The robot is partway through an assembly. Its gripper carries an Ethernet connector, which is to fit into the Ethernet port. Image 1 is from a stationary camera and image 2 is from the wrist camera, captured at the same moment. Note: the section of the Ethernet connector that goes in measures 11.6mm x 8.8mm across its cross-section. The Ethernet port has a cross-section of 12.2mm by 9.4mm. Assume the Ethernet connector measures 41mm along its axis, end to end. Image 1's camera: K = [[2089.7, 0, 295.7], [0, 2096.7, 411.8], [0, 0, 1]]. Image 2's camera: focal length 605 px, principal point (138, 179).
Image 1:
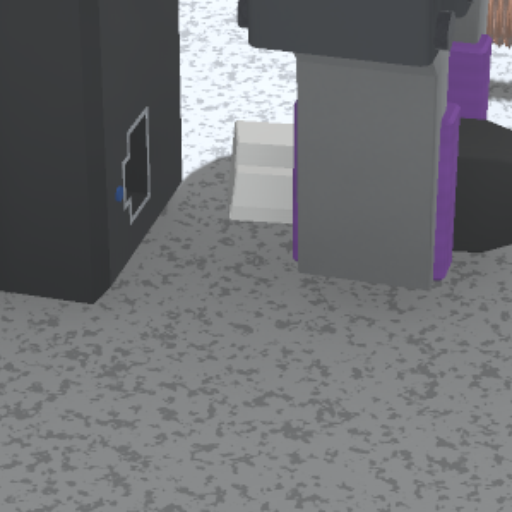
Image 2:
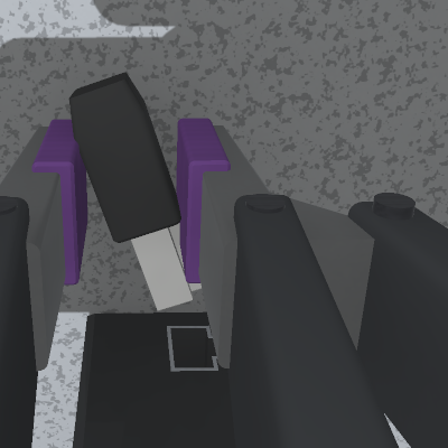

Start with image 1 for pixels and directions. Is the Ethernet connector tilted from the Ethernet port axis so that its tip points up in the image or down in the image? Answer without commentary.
down
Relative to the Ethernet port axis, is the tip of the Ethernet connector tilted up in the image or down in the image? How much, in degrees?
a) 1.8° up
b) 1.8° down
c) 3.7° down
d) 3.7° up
c
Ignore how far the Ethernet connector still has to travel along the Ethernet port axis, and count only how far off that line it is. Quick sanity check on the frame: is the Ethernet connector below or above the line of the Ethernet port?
Above
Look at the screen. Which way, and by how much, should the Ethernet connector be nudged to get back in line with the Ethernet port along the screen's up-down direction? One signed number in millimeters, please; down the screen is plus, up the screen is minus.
+1 mm
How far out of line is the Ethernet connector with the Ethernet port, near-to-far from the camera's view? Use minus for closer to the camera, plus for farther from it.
+3 mm
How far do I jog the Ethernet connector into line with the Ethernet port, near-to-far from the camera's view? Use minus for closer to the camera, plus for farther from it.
-3 mm
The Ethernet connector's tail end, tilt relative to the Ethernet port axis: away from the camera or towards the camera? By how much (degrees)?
19.4° away
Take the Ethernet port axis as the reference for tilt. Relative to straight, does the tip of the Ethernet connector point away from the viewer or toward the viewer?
toward
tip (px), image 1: (232, 169)
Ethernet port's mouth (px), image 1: (138, 165)
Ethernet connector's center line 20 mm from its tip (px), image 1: (378, 179)
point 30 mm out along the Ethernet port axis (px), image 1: (355, 193)
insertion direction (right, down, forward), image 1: [-0.97, -0.15, 0.21]
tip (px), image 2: (173, 291)
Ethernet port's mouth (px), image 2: (191, 347)
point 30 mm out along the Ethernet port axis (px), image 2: (196, 204)
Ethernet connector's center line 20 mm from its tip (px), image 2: (138, 194)
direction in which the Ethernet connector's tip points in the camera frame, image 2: [0.33, 0.91, 0.26]
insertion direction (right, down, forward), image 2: [0.00, 0.93, 0.37]
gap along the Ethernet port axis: 12 mm
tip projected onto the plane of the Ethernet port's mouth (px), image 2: (172, 345)
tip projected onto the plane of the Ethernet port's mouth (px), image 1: (146, 158)
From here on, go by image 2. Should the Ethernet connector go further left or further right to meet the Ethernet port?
right
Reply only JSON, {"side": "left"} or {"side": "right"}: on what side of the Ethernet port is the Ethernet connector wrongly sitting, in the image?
{"side": "left"}
